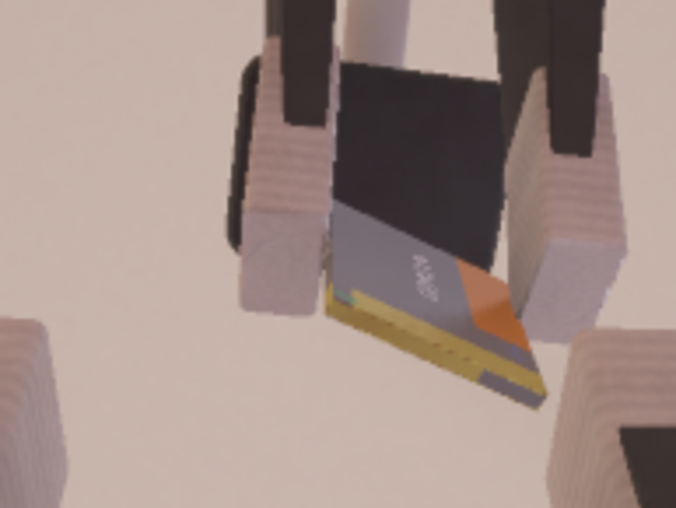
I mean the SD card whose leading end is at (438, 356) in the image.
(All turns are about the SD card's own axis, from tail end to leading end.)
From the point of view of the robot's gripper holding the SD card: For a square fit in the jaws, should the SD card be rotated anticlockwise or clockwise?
clockwise
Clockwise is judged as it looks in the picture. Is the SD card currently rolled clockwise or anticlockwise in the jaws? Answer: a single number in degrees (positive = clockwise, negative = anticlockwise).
+20
